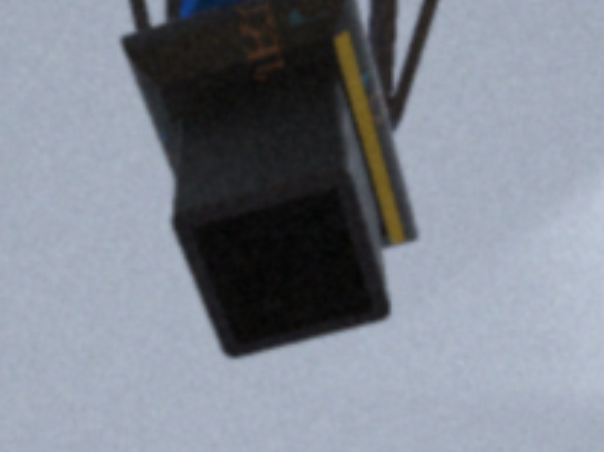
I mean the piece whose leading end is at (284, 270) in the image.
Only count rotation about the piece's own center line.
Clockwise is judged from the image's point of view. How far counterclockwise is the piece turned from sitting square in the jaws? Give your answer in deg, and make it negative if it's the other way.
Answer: 19
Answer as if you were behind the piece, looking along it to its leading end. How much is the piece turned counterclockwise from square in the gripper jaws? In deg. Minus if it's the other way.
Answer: -19
